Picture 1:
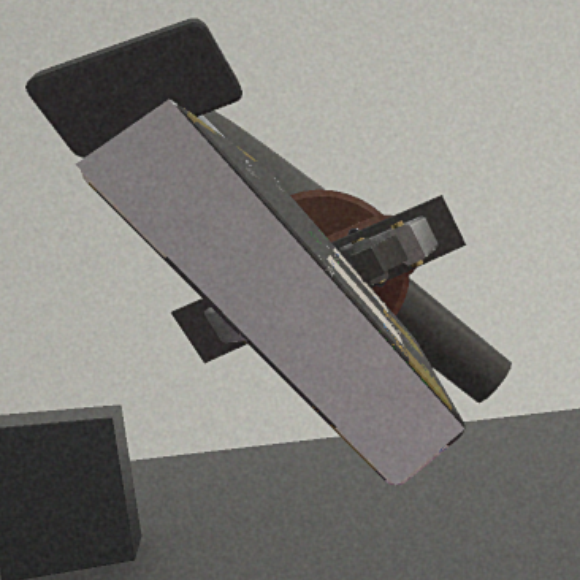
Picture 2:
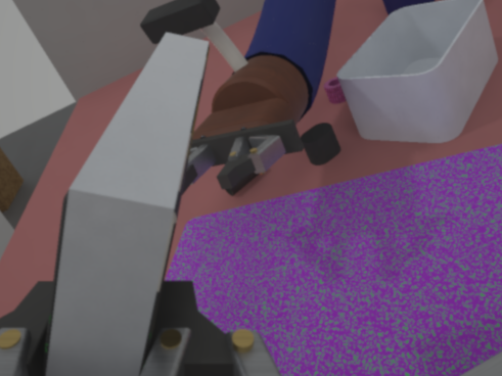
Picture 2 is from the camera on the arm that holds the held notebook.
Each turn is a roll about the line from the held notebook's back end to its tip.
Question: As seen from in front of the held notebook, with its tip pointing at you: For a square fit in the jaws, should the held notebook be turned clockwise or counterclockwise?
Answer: clockwise

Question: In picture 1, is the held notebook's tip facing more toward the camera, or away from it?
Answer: toward
